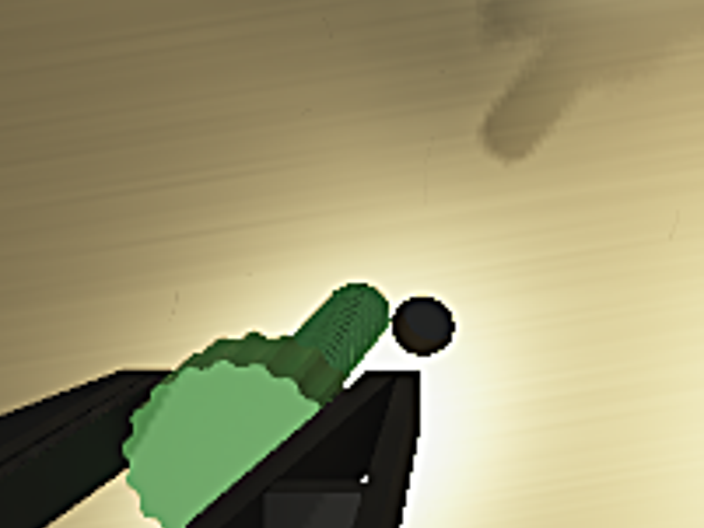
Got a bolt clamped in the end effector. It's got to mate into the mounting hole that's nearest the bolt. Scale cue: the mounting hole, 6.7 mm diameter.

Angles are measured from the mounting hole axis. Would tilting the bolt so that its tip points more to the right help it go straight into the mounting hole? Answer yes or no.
yes
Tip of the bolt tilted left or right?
Left
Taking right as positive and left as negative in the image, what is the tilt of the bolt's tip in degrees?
-2.0°
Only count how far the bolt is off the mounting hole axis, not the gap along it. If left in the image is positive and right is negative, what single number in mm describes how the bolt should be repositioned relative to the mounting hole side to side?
+1 mm
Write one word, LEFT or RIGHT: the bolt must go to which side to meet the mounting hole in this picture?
LEFT
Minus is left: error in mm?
1 mm
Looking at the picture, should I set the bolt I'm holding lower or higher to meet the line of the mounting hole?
lower
